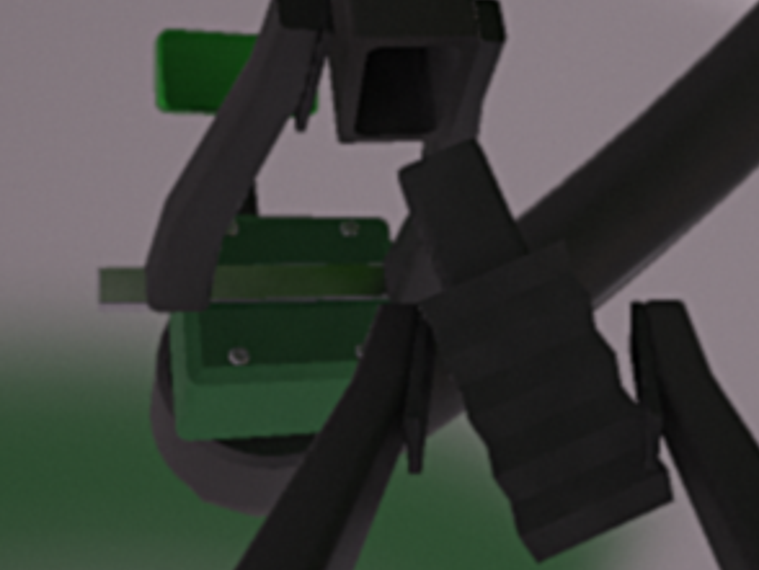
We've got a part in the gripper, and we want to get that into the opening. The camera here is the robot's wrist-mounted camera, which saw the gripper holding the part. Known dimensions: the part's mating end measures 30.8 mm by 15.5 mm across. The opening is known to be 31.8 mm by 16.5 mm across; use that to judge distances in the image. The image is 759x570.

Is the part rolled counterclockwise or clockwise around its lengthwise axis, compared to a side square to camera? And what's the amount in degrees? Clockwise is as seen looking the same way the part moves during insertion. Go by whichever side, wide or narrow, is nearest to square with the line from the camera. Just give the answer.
clockwise, 3.3°

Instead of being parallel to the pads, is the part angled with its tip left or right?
left

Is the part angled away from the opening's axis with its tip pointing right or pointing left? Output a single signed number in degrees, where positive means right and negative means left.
-15.3

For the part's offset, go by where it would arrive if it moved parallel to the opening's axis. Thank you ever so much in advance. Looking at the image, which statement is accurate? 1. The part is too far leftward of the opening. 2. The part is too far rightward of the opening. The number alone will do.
2

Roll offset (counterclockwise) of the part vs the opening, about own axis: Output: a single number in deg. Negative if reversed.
14.2

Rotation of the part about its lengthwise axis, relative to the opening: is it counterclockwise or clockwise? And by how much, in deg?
counterclockwise, 14.2°

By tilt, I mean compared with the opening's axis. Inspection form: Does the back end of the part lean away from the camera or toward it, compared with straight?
The back end leans 11.2° away from the camera.

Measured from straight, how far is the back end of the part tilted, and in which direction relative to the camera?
11.2°, away from the camera

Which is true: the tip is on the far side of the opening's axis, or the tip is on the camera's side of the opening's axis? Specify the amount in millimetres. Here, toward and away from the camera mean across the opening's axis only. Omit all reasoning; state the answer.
far side, 3 mm

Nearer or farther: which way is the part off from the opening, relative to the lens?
Farther

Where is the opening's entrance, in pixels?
[404, 93]

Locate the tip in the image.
[439, 173]

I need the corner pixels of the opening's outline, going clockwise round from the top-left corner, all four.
[367, 46], [463, 45], [436, 134], [352, 136]

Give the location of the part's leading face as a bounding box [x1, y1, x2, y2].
[395, 135, 478, 206]

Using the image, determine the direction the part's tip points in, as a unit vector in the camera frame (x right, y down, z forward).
[-0.41, -0.91, 0.09]

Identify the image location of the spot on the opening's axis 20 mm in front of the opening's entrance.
[418, 193]

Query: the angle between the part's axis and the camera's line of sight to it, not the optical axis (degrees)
76.2°

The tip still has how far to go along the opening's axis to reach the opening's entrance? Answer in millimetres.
15 mm

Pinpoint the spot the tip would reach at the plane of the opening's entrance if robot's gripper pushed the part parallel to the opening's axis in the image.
[429, 100]

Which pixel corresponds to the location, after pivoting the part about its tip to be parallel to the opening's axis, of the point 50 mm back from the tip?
[479, 440]
